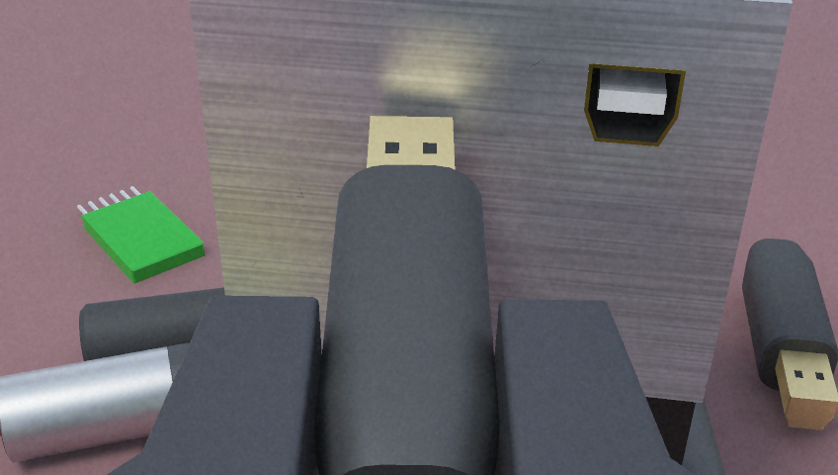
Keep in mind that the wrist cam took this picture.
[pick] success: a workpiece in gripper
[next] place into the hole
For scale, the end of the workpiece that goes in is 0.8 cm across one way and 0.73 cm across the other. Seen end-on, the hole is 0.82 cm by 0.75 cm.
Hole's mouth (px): (631, 106)
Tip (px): (411, 146)
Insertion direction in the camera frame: [0.14, -0.57, 0.81]
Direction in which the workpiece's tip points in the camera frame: [0.00, -0.63, 0.78]
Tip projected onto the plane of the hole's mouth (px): (414, 134)
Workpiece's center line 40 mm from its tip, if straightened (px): (321, 437)
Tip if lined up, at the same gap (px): (632, 118)

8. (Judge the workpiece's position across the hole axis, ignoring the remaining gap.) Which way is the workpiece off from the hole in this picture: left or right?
left

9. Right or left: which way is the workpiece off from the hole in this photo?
It's off to the left.

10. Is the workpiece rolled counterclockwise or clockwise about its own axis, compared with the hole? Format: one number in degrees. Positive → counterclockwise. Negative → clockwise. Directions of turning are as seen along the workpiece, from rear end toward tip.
-0.7

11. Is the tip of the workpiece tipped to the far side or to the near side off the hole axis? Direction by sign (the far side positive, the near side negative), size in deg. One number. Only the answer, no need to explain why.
-3.2

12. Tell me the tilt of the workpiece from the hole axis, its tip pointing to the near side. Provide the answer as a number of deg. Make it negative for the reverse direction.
3.2

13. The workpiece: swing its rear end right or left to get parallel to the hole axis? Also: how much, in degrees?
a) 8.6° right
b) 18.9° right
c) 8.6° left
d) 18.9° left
c

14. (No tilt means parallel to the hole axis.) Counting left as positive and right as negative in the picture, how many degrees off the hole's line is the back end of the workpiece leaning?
-8.6°

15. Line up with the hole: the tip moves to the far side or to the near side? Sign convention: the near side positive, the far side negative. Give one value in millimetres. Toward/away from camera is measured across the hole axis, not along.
6.4

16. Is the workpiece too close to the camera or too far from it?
Too far
